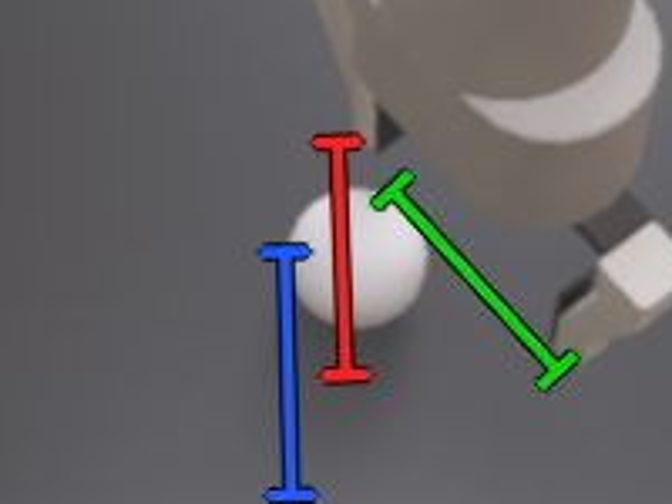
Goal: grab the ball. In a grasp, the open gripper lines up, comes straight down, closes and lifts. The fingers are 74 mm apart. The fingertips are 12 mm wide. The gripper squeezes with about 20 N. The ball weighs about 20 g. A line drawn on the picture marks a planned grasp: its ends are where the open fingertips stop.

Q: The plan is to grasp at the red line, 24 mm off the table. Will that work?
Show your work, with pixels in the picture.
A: Open fingertips: (337, 142) and (345, 375)
Way in: clear.
The fingers overlap it by 16 mm from their tips.
Width at the pads: 38 mm
Once gripped, the pads press on it about 10° from head-on.
Weight: about 20 g
Center of mass: (356, 258), 4 mm horizontally from the middle of where it's gripped
The pads can hold that.
Answer: Yes.
